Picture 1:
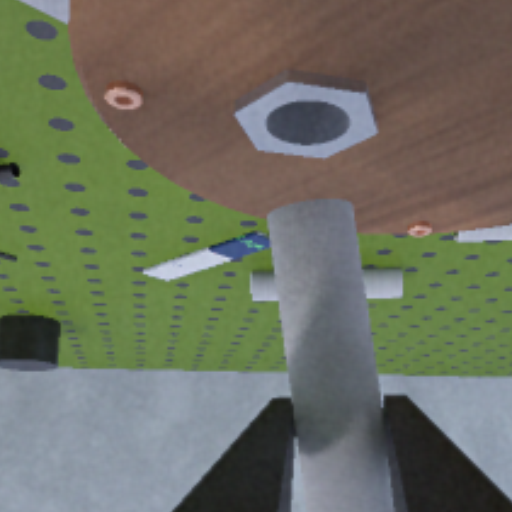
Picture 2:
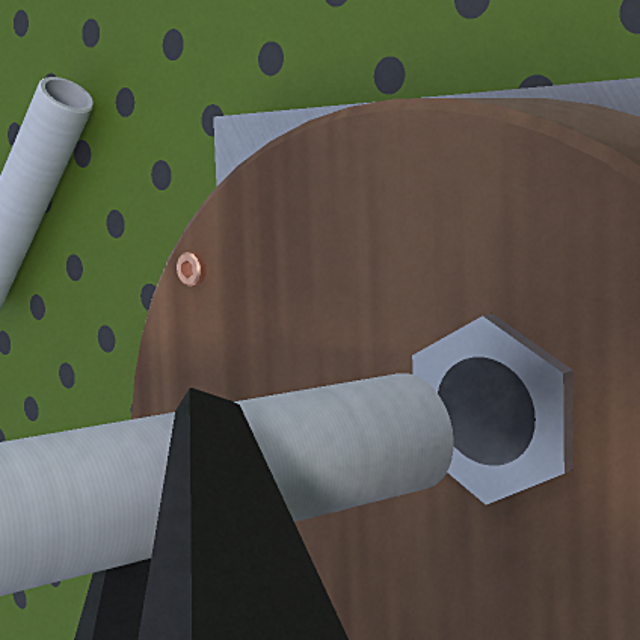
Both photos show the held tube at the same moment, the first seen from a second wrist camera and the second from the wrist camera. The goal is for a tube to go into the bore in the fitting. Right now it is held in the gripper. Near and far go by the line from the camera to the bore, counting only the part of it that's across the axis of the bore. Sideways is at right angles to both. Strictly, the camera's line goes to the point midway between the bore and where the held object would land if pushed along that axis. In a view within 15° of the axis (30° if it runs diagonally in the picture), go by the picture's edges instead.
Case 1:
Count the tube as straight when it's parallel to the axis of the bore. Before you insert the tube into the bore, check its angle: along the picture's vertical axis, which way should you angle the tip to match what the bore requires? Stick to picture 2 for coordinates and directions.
Up

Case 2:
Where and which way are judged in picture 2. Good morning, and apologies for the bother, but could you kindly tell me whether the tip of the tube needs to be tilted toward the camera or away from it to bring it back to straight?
Away

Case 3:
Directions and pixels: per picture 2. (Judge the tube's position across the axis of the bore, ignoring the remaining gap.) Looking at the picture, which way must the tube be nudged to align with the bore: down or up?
Down

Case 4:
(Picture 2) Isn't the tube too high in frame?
Yes
